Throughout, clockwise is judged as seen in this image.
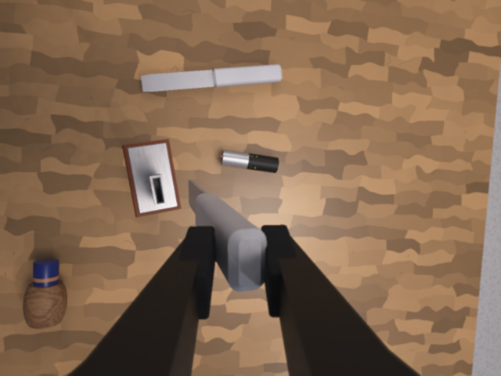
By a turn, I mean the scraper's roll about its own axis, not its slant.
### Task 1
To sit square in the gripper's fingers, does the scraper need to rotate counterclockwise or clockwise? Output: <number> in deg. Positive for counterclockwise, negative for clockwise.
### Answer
0.8
